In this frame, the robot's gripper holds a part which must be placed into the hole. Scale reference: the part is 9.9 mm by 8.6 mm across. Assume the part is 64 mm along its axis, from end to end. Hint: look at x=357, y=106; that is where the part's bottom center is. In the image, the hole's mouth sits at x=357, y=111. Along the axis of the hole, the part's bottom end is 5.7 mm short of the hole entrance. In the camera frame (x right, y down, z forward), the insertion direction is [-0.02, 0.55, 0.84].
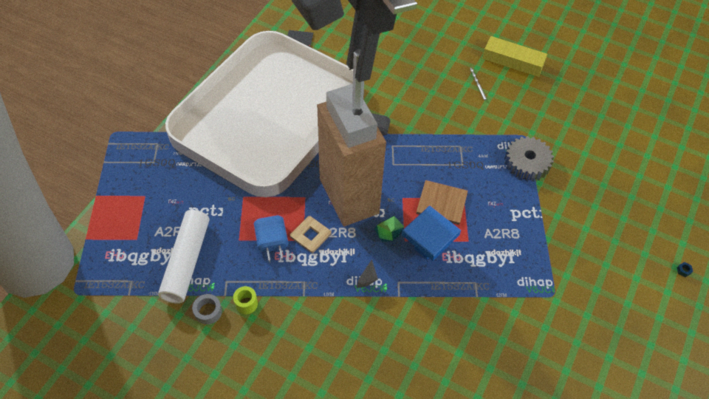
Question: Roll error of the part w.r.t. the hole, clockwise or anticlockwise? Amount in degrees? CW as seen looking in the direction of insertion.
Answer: Can't tell exactly from this view: probably between 2 degrees clockwise and 27 degrees anticlockwise. I'd look again from closer, or from another side.

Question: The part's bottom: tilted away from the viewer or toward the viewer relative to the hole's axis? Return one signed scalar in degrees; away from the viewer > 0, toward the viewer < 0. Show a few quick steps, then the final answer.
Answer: If it were straight, the part would be seen about 41° from end-on
It's seen about 43° from end-on
Its top leans 43 - 41 = 2° away from the viewer, so its bottom points toward the viewer
=> -2

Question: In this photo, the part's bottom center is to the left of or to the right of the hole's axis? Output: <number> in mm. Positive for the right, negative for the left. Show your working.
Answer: Bottom at x=357, y=106, hole at x=357, y=111
Gap along the axis ≈ 5.7 mm
Pushed straight in, it lands at x=357, y=110
Its miss has a component of 0.1 px to the left
Scale that way ≈ 1.1 px/mm
Offset = 0.1 / 1.1 = 0.1 mm
=> -0.1

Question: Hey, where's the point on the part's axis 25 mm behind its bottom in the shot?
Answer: x=358, y=86

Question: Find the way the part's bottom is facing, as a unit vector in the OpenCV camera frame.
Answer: [-0.03, 0.58, 0.81]

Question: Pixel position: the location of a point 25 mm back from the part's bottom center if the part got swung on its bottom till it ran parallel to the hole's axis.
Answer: x=358, y=87
